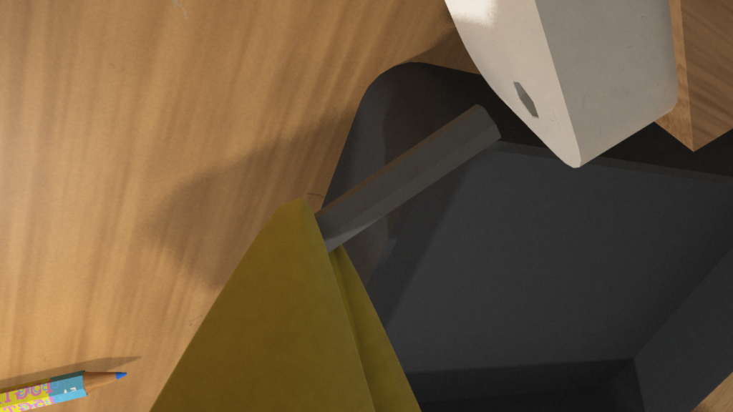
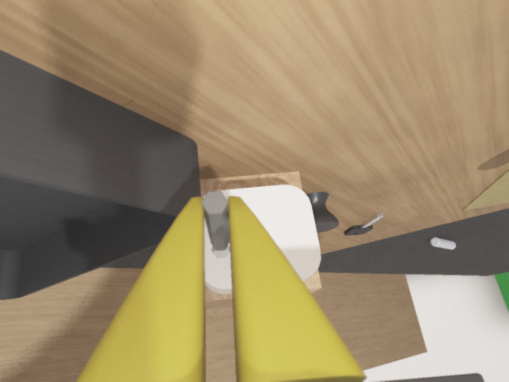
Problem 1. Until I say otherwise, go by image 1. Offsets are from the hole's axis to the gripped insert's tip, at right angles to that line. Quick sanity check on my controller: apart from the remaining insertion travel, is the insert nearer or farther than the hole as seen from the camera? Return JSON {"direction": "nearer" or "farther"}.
{"direction": "farther"}
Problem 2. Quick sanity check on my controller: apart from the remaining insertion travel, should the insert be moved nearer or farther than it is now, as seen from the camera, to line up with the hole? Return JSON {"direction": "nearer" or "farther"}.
{"direction": "nearer"}
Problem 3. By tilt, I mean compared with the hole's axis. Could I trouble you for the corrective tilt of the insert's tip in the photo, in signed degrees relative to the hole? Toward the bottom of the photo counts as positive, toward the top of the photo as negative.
+2°
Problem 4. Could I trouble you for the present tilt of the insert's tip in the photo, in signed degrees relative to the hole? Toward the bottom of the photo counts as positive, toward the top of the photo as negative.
-2°
